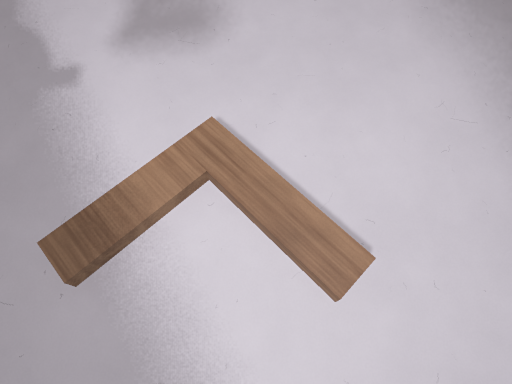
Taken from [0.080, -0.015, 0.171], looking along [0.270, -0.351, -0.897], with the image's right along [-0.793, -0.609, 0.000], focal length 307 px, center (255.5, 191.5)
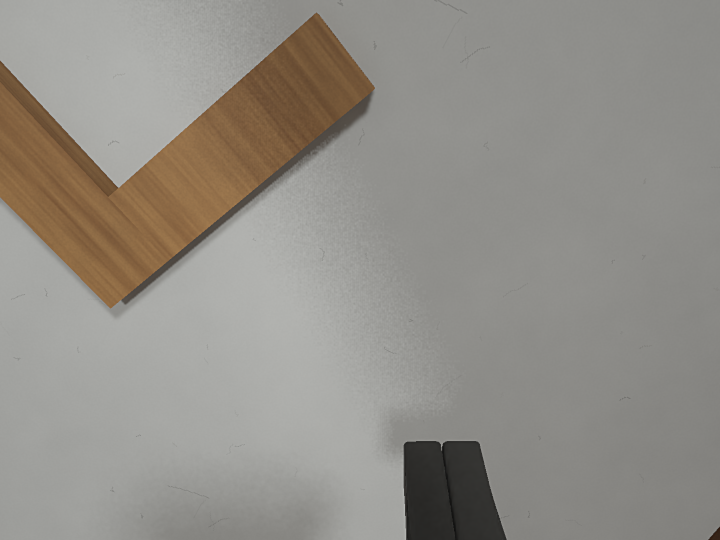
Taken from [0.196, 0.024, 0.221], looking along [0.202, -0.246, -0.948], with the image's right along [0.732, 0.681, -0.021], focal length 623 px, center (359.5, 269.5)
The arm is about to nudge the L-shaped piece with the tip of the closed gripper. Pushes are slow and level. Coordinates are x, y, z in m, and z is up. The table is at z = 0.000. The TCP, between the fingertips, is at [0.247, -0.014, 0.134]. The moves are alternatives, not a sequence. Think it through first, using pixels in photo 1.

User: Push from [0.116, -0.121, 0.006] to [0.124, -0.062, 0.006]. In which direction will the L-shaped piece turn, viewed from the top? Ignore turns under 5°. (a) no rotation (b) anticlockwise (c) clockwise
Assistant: Center of mass: [210, 202]
Path: [313, 156] to [244, 218]
Looking along the push, its line passes 0.021 m left of the center of mass.
Pushing on the left turns it clockwise.
Answer: c

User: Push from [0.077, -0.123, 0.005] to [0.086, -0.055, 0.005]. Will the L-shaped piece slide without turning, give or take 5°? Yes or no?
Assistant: Center of mass: [210, 202]
Path: [369, 189] to [292, 269]
Looking along the push, its line passes 0.060 m left of the center of mass.
Pushing on the left turns it clockwise.
Answer: No

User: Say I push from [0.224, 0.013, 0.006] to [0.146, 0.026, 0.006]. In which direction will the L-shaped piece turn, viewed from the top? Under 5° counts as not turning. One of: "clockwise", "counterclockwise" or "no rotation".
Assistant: Center of mass: [210, 202]
Path: [28, 216] to [98, 326]
Looking along the push, its line passes 0.083 m right of the center of mass.
Pushing on the right turns it counterclockwise.
Answer: counterclockwise
